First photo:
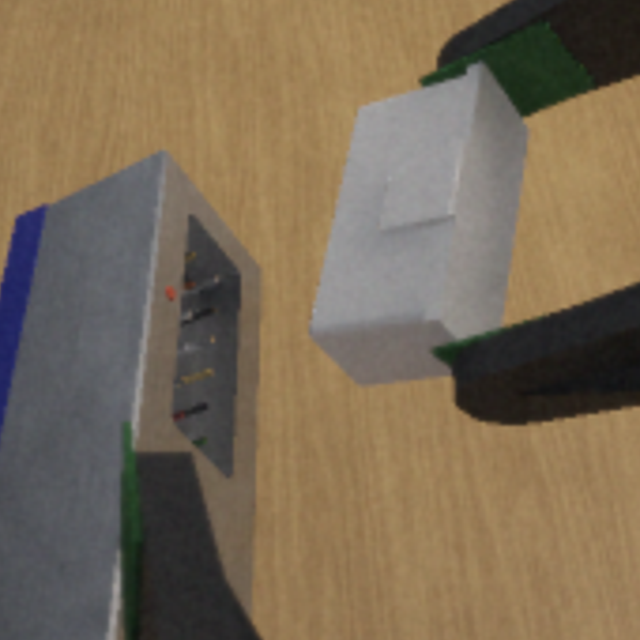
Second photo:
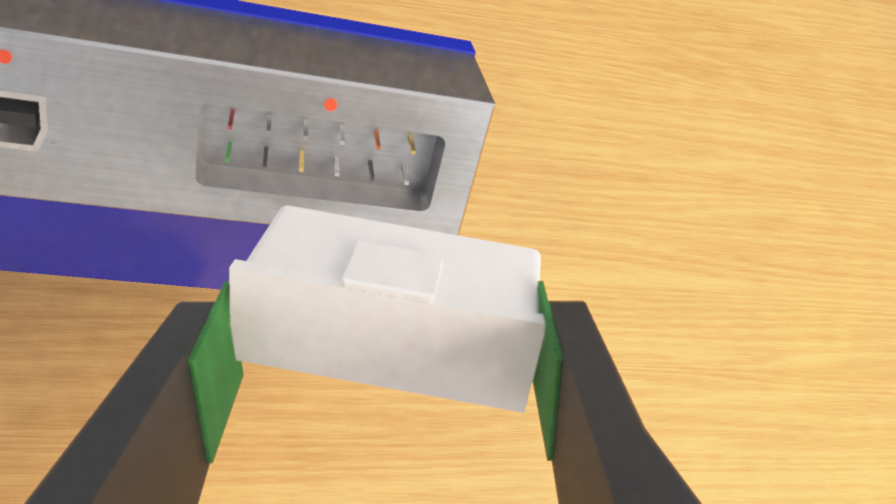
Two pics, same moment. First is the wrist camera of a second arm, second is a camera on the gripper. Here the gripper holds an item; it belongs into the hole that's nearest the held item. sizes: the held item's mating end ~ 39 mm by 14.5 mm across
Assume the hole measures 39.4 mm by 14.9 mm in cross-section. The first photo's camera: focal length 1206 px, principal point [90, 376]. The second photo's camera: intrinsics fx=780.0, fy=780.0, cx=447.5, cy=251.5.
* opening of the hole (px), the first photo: [209, 339]
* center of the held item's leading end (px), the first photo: [360, 243]
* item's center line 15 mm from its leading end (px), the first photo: [461, 222]
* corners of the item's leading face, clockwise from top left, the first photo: [358, 103], [406, 164], [362, 391], [305, 336]
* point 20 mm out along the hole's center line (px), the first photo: [341, 289]
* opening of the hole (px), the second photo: [321, 160]
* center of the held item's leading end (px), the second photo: [405, 267]
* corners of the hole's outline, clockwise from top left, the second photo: [199, 101], [447, 137], [428, 212], [194, 184]
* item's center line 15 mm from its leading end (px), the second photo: [386, 326]
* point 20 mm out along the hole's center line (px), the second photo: [323, 228]
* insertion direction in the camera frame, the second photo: [-0.14, -0.58, 0.80]
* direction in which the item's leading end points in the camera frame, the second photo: [0.12, -0.51, 0.85]
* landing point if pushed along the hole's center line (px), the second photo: [393, 196]
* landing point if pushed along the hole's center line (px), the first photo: [231, 295]

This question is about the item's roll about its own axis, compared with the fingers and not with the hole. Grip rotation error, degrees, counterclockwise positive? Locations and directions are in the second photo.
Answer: -7°

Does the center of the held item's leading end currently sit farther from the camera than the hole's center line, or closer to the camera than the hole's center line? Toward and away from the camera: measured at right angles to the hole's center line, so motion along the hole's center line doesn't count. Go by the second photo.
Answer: farther

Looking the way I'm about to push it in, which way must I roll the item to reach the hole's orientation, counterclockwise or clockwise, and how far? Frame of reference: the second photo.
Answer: Clockwise, 5°.

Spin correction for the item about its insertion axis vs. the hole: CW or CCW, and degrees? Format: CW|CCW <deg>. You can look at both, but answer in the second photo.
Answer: CW 5

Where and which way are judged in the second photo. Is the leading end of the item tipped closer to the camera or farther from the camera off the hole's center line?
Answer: farther

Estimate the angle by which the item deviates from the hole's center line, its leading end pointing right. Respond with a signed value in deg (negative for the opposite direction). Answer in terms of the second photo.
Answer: 15

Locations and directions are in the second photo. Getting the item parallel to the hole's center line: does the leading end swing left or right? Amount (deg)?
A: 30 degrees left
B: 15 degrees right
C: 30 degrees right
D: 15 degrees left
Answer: D

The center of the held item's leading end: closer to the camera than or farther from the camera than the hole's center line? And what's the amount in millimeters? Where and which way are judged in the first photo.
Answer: farther, 13.1 mm

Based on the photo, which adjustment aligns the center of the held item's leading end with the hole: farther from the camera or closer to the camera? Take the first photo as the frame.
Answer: closer
